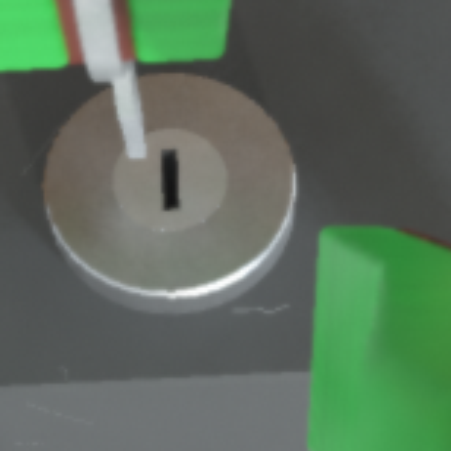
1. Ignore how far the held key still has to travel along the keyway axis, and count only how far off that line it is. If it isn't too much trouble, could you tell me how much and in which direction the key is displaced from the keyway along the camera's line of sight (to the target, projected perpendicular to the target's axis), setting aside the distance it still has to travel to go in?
1.1 mm away from the camera
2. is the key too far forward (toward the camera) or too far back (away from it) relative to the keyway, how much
too far back, 1.1 mm
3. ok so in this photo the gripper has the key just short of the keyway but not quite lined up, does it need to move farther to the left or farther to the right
farther to the right
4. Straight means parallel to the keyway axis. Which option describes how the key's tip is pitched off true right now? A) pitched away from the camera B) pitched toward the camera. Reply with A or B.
A
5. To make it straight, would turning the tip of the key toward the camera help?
Yes
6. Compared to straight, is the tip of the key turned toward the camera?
No
